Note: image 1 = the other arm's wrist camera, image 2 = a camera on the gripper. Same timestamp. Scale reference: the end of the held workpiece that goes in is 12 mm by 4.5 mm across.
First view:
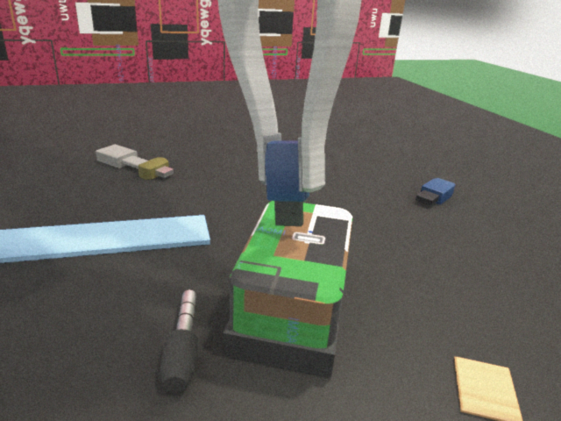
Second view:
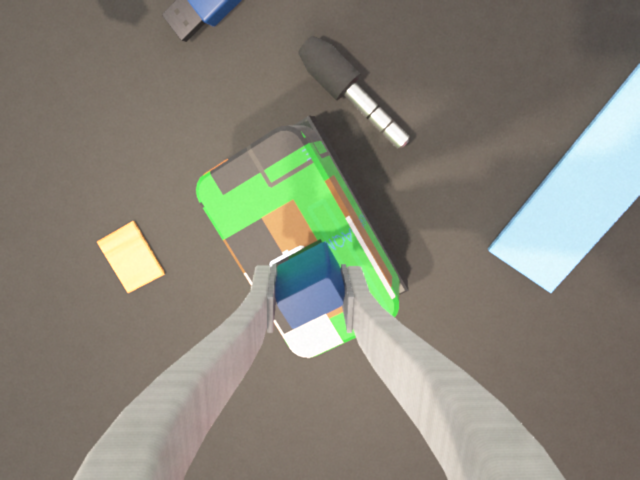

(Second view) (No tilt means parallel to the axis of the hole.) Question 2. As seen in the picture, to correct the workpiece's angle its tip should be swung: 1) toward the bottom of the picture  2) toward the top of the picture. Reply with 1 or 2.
1
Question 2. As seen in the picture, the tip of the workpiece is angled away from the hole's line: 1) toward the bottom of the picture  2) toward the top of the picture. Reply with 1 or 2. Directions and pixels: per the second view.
2
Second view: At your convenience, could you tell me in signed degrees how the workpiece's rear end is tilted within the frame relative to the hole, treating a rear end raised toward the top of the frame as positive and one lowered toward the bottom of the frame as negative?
-5°
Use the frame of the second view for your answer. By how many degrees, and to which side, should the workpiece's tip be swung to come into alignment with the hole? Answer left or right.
13 degrees, right
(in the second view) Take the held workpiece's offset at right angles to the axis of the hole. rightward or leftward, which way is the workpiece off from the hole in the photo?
rightward
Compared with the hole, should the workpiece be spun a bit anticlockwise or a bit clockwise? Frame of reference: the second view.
anticlockwise
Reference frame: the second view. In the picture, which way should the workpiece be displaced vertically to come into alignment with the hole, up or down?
Down
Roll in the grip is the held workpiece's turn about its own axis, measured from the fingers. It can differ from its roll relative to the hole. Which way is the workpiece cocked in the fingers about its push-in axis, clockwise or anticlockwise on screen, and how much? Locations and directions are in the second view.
anticlockwise, 30°
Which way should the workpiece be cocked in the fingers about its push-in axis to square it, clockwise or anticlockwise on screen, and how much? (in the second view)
clockwise, 30°
